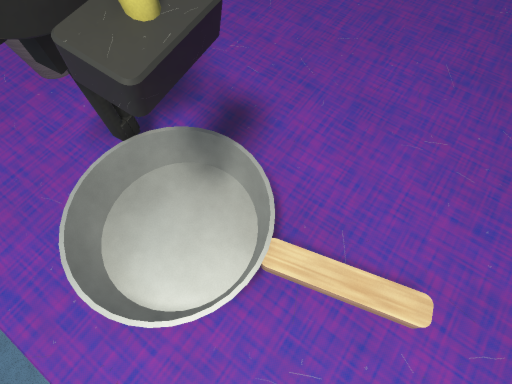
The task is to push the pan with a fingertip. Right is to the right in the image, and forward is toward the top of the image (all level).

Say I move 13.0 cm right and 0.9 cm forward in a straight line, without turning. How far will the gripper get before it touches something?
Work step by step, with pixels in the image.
Path of the gripper's tip: [126, 131] to [271, 122]
Height above the table: 3.1 cm to 3.1 cm
After 1.3 cm, a finger hits the pan at [142, 133].
Answer: About 1.3 cm
